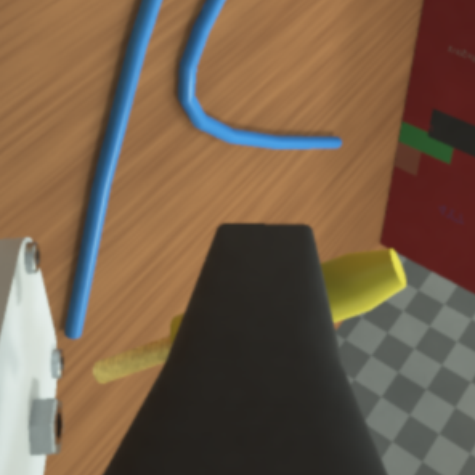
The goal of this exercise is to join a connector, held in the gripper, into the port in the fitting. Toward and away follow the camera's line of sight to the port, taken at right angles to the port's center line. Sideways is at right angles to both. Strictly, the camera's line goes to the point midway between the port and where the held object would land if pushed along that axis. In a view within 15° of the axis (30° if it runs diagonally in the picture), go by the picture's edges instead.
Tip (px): (97, 373)
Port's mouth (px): (58, 425)
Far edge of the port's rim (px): (61, 425)
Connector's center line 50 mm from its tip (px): (352, 283)
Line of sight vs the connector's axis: 58°
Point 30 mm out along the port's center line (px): (218, 412)
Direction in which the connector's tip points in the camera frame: [-0.89, 0.38, 0.24]
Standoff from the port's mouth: 0.89 cm
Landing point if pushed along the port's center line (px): (47, 377)
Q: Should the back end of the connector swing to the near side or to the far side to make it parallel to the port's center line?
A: Far side
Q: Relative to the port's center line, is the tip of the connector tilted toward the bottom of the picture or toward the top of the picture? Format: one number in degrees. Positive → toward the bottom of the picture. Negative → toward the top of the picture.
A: +12
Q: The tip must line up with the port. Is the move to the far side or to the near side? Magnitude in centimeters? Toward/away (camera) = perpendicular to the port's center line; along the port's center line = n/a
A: Far side, 1.17 cm
